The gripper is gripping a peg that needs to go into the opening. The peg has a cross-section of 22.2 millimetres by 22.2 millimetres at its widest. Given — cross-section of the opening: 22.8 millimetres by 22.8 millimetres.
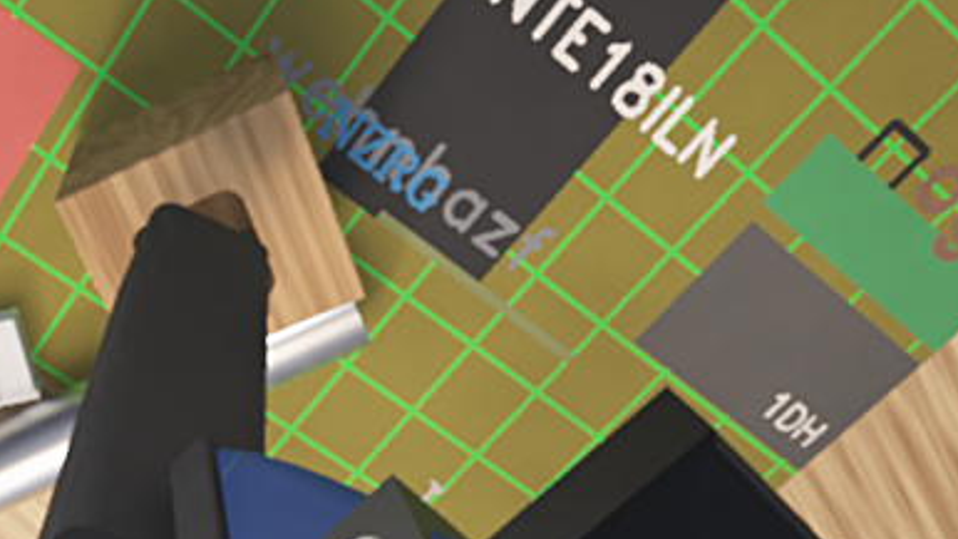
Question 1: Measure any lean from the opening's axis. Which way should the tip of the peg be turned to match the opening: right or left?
Left
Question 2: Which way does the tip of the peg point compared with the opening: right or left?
Right
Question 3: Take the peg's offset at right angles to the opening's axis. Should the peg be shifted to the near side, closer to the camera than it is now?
No
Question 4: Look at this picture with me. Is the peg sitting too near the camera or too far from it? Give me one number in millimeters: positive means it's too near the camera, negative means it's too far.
+4.0 mm
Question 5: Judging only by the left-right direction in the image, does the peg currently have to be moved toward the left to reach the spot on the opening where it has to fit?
No
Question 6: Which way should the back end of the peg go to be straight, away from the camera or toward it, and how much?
Toward the camera, 2 degrees.
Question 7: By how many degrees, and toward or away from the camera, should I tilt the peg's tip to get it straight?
2 degrees, away from the camera.
